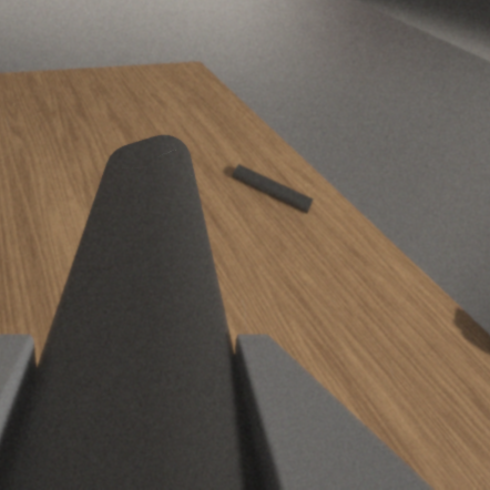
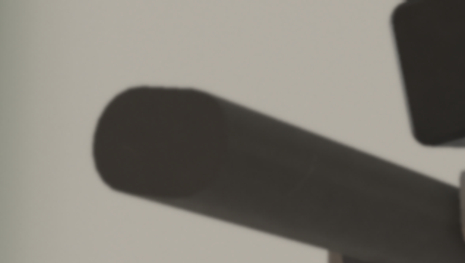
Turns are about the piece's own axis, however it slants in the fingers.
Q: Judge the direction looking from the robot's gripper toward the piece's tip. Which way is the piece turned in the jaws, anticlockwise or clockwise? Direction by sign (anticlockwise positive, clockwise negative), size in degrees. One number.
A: +18
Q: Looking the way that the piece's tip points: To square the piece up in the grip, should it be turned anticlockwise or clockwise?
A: Clockwise
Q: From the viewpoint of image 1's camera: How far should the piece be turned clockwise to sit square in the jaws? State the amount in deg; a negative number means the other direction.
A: +18
